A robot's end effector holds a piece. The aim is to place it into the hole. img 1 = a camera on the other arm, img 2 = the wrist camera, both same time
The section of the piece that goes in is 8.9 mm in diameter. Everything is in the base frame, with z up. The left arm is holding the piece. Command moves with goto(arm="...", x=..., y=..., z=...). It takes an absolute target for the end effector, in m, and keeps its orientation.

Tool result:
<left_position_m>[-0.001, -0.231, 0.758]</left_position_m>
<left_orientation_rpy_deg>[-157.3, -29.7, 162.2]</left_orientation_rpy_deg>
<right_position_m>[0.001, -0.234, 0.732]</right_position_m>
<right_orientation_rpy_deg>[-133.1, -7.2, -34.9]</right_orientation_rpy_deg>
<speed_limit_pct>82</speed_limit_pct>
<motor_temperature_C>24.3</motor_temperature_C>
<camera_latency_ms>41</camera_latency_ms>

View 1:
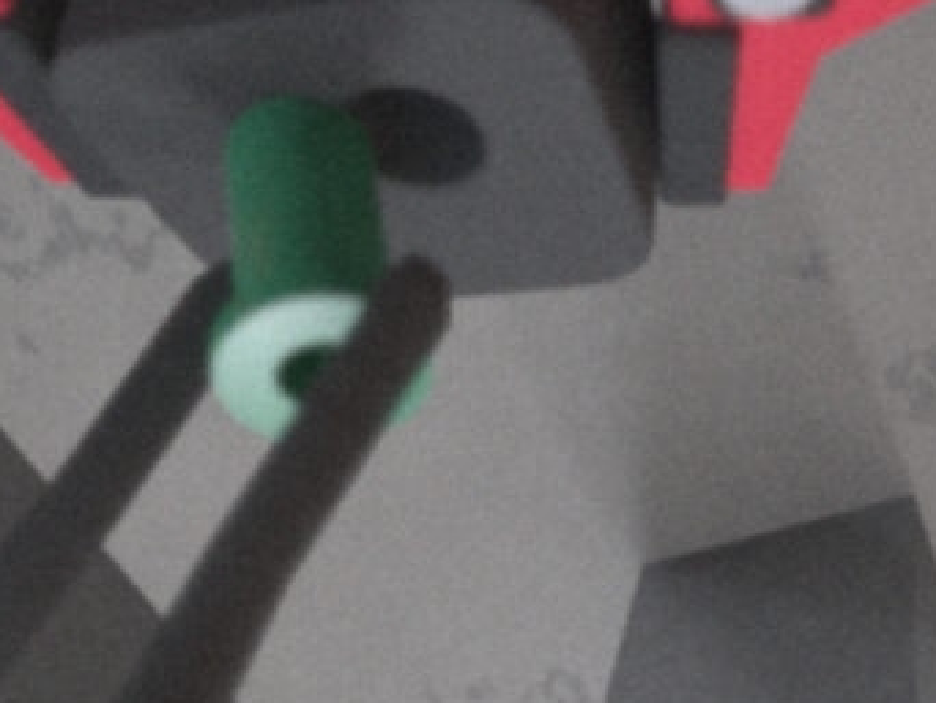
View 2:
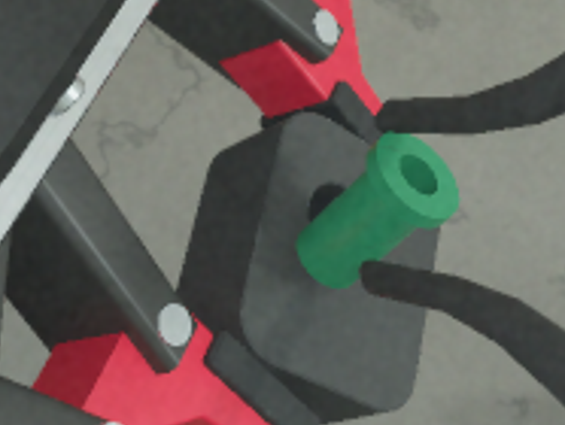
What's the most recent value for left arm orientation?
[-157.3, -29.7, 162.2]
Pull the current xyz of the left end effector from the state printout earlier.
[-0.001, -0.231, 0.758]
